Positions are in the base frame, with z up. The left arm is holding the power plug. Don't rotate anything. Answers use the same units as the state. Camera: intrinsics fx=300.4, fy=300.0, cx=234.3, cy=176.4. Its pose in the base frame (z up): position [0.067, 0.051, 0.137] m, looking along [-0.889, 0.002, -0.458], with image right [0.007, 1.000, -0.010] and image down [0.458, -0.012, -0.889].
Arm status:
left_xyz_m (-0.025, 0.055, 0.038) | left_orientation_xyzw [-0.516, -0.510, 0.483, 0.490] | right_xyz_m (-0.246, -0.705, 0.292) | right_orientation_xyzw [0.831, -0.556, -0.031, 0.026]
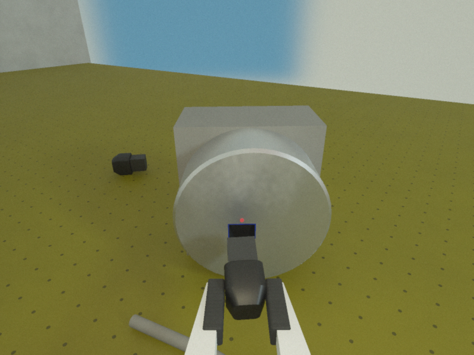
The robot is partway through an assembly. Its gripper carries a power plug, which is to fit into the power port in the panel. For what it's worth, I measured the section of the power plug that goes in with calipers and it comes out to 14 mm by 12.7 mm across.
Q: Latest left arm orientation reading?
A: [-0.516, -0.510, 0.483, 0.490]
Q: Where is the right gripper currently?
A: (-0.246, -0.705, 0.292)
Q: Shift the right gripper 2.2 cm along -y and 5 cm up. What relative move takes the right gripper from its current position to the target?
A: (0.000, -0.022, 0.050)
